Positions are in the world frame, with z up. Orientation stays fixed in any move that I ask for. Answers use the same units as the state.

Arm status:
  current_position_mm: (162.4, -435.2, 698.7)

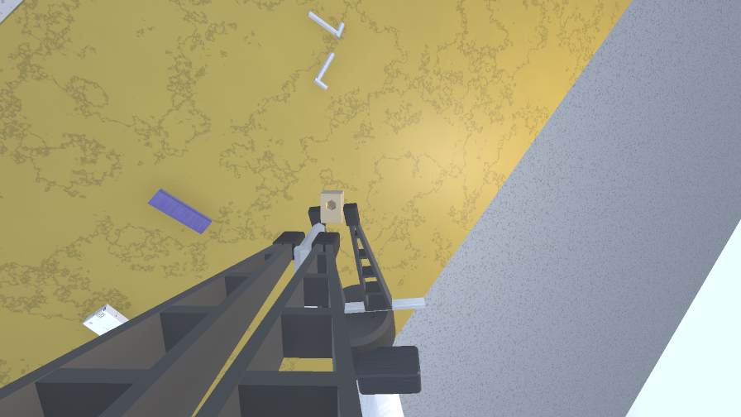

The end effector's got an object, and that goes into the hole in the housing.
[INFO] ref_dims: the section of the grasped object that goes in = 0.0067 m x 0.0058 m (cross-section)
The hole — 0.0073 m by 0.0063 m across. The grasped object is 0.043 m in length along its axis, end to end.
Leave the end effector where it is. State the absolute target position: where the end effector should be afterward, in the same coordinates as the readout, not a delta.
(162.4, -435.2, 698.7)
